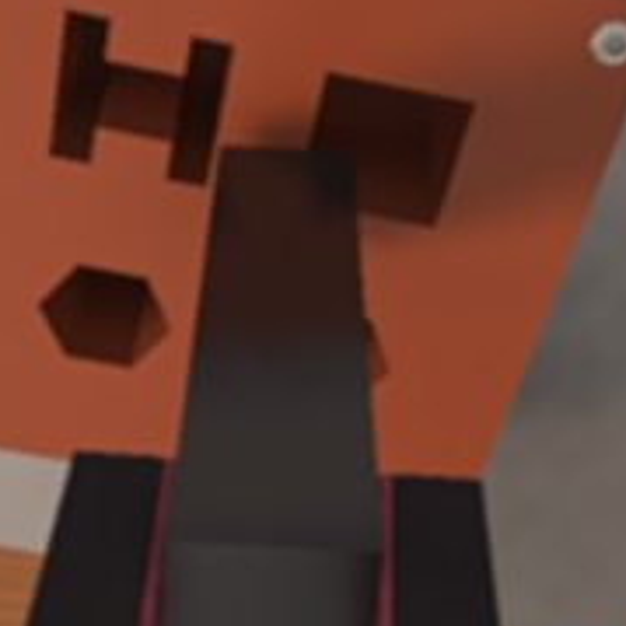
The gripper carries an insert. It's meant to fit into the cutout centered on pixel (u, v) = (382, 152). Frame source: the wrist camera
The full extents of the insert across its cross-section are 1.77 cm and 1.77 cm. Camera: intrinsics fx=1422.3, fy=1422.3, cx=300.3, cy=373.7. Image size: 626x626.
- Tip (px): (282, 209)
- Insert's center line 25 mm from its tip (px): (279, 294)
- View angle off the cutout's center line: 30.1 deg
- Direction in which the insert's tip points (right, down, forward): [0.00, -0.51, 0.86]
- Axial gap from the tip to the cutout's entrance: 4.3 mm
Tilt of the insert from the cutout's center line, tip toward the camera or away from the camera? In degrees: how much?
8.5 deg away
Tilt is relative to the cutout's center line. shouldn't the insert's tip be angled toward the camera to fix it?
yes
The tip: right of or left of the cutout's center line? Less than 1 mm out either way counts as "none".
Left
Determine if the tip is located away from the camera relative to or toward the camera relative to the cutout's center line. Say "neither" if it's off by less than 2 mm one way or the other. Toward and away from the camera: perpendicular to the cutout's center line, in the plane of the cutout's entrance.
Away
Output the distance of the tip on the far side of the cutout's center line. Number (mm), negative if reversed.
6.9
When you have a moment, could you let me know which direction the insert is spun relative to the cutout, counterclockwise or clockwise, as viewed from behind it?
Counterclockwise
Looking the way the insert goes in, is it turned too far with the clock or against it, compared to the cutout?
Against it
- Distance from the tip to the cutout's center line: 14.9 mm
